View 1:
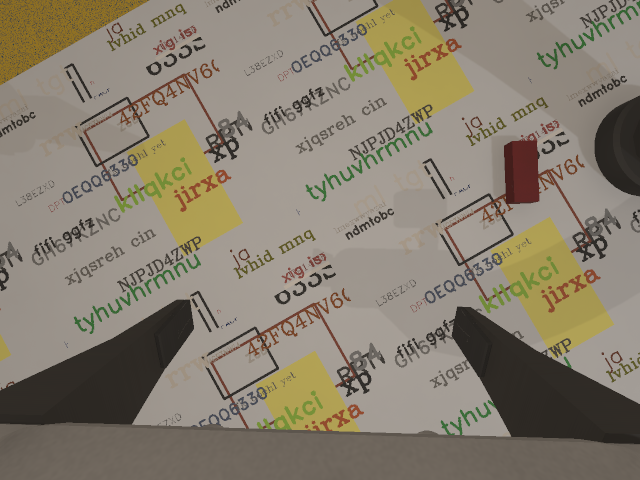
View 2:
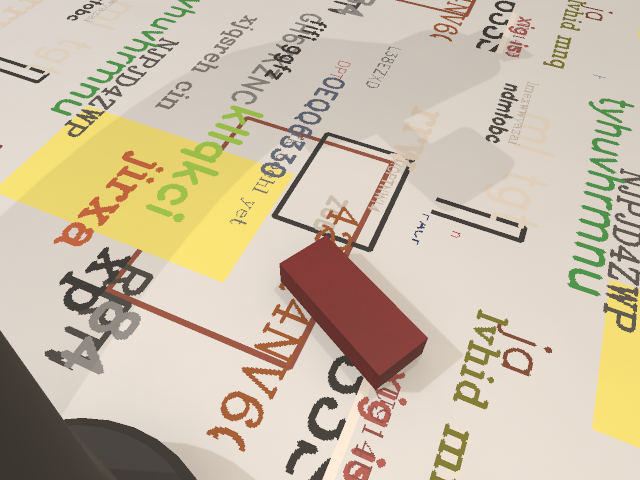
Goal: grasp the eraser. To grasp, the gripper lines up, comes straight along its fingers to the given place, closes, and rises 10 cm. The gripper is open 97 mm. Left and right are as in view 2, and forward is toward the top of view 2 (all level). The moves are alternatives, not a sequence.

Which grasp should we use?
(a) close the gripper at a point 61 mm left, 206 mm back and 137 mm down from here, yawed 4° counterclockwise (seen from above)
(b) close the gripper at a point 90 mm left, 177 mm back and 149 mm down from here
(b)

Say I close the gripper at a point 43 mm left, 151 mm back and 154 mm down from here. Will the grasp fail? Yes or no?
Yes

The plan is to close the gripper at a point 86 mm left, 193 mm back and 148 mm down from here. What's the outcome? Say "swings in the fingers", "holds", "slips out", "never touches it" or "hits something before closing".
holds

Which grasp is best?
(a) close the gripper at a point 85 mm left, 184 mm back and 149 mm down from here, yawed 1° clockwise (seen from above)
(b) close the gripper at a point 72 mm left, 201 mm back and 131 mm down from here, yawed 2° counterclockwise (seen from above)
(a)

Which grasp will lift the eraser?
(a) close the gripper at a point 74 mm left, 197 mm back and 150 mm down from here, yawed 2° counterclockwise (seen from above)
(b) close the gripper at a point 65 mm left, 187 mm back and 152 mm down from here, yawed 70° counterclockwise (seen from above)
(a)

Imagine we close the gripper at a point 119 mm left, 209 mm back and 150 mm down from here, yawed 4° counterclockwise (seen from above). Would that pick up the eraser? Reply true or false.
false

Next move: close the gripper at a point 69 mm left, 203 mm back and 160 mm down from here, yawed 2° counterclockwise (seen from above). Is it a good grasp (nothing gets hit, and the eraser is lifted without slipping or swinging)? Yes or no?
No
